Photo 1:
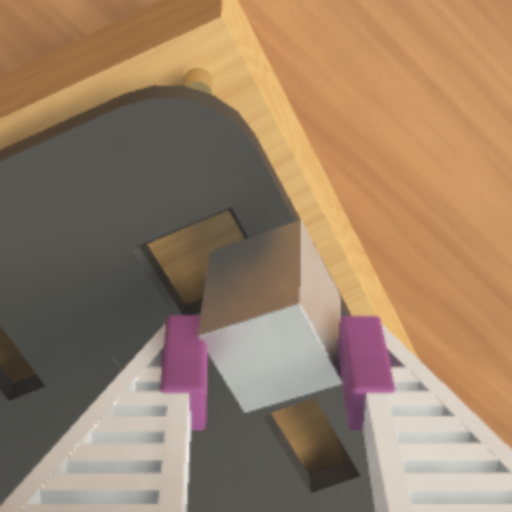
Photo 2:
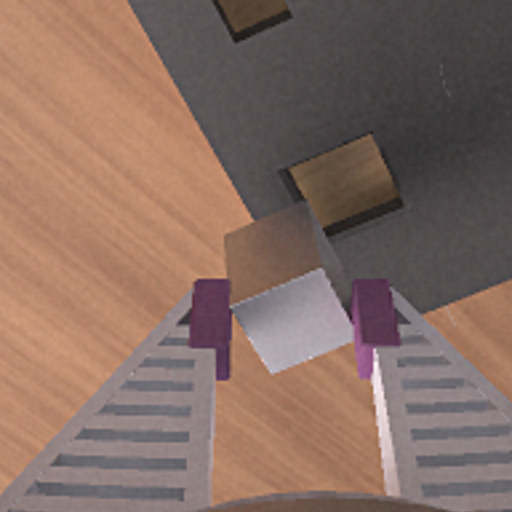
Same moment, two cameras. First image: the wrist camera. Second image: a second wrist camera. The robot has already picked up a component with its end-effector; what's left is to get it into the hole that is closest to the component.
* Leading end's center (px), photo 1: (275,272)
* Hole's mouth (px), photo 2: (346,191)
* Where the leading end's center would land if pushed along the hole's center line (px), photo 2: (282,220)
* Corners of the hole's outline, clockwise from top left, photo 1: (139,250), (228,213), (270,288), (184,322)
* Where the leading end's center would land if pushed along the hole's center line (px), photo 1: (273,239)
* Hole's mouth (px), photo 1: (205,269)
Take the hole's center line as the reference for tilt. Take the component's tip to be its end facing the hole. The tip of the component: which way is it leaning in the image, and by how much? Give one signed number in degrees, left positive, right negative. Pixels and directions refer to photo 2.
4°
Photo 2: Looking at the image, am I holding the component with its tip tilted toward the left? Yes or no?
Yes
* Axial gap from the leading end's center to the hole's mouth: 9.7 mm
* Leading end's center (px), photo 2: (283,250)
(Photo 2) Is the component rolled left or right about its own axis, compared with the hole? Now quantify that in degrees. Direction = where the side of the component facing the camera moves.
1° right
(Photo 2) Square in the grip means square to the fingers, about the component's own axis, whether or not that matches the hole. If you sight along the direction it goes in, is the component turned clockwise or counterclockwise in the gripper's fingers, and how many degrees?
Counterclockwise, 25 degrees
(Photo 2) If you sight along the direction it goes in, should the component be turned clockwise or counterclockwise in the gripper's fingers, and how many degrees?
Clockwise, 25 degrees
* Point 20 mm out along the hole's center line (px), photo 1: (202,343)
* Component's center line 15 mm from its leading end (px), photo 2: (292,301)
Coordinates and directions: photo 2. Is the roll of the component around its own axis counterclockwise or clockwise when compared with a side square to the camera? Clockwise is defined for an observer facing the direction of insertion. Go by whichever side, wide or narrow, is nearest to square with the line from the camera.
Counterclockwise
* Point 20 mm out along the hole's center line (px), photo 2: (356,256)
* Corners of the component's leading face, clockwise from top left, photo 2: (223,234), (306,198), (341,265), (262,299)
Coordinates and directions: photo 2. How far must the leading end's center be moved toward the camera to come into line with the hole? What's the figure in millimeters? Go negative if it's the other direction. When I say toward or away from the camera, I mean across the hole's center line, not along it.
4.8
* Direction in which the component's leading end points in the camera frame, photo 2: [-0.07, -0.44, 0.90]
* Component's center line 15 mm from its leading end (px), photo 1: (272,333)
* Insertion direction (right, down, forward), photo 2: [0.00, -0.47, 0.88]
